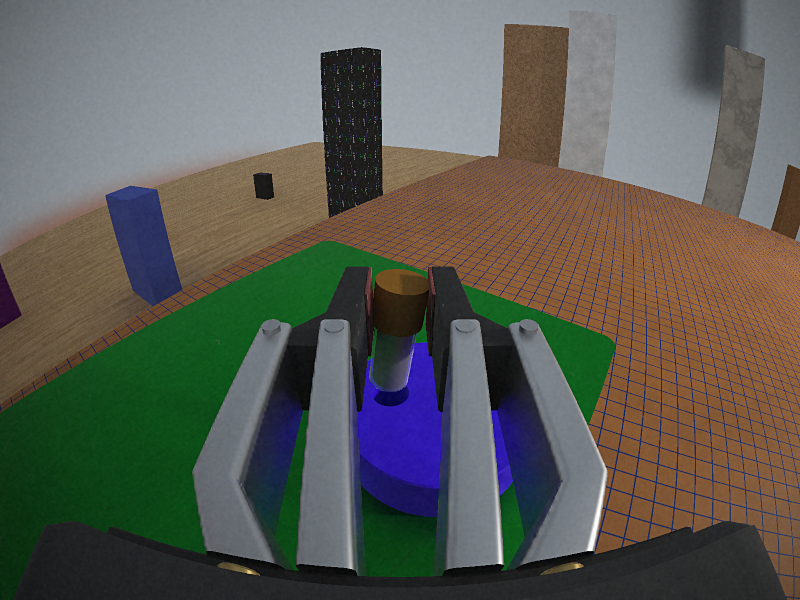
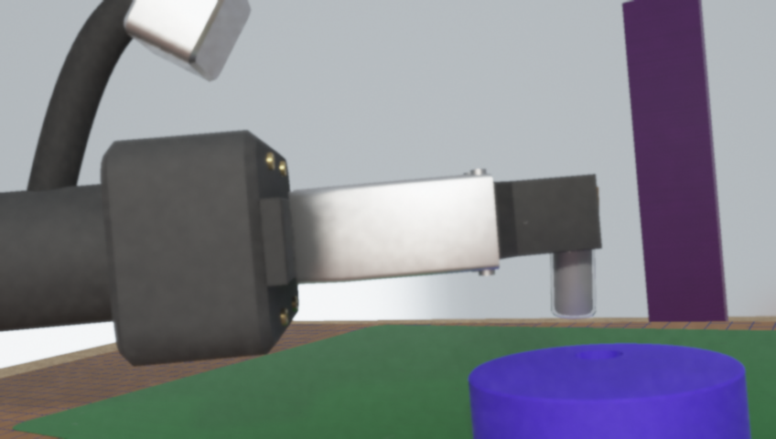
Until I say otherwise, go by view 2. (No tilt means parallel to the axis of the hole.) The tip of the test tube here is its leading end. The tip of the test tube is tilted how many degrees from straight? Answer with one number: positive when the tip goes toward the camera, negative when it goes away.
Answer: -7°

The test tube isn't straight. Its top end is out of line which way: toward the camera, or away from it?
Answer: toward

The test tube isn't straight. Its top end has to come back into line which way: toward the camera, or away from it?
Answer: away

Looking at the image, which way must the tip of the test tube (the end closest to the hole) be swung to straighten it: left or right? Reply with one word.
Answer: right

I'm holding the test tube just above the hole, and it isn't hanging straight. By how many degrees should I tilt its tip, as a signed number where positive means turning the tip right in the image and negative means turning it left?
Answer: 4°

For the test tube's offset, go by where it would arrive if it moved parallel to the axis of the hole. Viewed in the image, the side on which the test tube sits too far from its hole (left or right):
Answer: Left

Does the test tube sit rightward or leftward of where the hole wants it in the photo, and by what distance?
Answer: Leftward, 6.7 mm

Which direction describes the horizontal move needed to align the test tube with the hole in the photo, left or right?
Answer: Right
